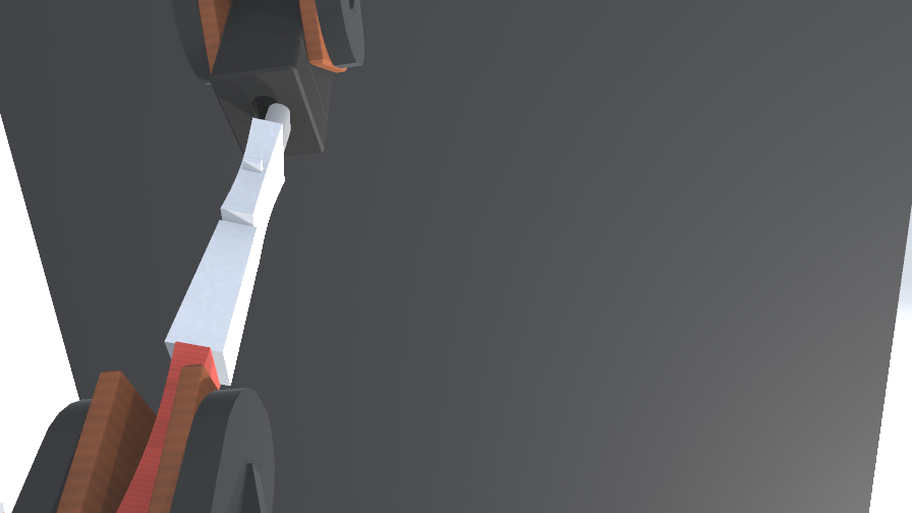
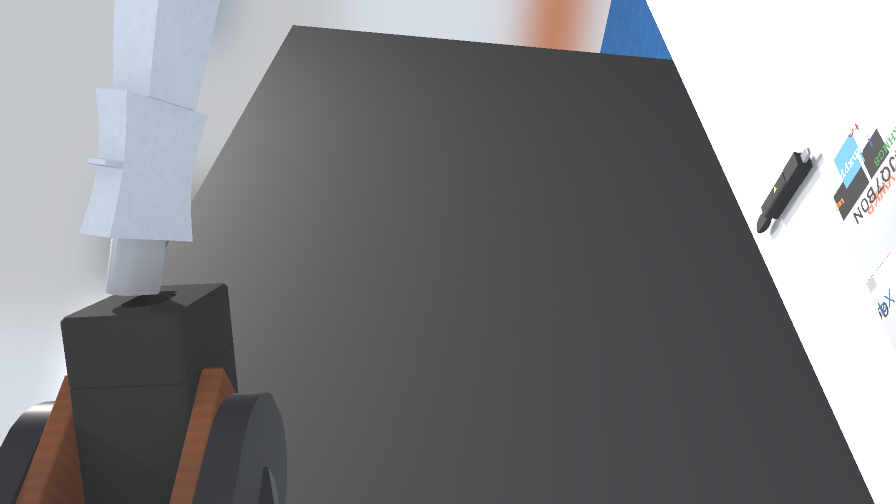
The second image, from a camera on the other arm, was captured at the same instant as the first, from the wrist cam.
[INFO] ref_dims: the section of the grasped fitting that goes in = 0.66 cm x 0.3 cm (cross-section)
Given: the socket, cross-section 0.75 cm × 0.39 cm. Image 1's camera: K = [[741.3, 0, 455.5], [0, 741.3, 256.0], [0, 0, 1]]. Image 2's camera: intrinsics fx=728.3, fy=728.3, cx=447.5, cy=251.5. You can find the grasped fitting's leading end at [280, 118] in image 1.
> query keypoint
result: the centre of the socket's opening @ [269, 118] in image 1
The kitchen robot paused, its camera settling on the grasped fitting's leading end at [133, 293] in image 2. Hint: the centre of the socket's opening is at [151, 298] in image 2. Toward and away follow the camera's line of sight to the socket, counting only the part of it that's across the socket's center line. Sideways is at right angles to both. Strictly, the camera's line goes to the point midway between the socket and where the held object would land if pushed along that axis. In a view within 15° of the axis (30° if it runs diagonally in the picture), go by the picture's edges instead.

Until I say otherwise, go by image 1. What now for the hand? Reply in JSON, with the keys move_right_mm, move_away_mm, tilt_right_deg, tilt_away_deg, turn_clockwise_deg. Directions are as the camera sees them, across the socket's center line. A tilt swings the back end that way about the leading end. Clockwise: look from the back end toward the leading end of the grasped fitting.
{"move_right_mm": -1.5, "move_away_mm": 1.0, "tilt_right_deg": 6, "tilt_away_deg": -11, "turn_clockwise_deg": -18}
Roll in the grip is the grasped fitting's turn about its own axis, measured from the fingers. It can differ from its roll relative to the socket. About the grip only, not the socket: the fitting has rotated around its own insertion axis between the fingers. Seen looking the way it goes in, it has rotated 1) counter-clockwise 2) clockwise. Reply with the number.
2
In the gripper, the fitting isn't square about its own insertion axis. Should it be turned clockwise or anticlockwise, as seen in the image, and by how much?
anticlockwise, 14°
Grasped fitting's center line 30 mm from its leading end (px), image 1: [218, 305]
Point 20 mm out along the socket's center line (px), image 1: [249, 220]
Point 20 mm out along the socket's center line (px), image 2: [129, 109]
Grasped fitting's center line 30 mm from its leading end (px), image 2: [166, 13]
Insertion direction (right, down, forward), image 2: [0.05, 0.99, 0.15]
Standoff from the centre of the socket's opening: 0.8 mm
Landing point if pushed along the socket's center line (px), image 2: [133, 300]
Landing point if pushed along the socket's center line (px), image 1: [280, 115]
